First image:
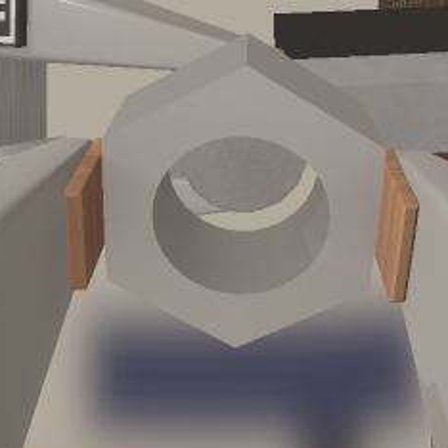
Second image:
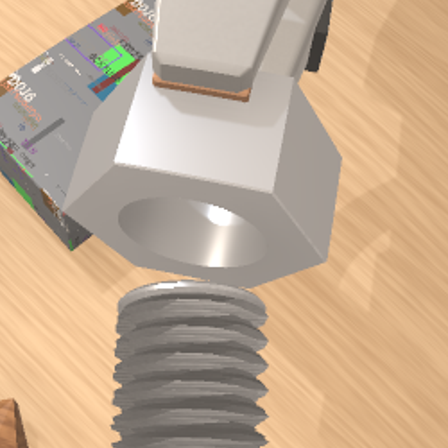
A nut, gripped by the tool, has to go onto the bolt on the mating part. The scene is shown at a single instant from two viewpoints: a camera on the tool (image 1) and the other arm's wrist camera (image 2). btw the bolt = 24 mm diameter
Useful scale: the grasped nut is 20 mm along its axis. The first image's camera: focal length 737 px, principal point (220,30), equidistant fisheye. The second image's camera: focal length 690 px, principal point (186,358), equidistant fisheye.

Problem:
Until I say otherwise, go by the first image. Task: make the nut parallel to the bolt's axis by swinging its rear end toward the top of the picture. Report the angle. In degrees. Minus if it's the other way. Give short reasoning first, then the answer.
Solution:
Leading end at (243,164)
20 mm back along its center line: (240,218)
If it were straight, that would be at (243,192)
The difference has a component of 26.3 px toward the bottom of the picture
At about 6.94 px/mm, that's 26.3 / 6.94 = 3.8 mm
Its rear end leans asin(3.8 / 20) = 11° that way, so its leading end points toward the top of the picture
So: 11

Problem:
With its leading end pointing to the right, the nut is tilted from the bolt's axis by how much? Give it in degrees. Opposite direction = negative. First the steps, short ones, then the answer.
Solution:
Leading end at (243,164)
20 mm back along its center line: (240,218)
If it were straight, that would be at (243,192)
The difference has a component of 2.0 px to the left
At about 7.24 px/mm, that's 2.0 / 7.24 = 0.3 mm
Its rear end leans asin(0.3 / 20) = 1° that way, so its leading end points to the right
So: 1
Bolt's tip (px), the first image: (242,152)
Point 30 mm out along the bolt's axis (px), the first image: (242,190)
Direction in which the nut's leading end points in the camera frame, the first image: [0.04, -0.21, 0.98]
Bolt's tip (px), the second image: (191,305)
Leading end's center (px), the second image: (192,235)
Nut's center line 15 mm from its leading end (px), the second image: (210,157)
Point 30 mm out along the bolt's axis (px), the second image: (194,141)
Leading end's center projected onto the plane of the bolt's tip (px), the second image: (190,305)
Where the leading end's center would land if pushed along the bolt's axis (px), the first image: (243,151)
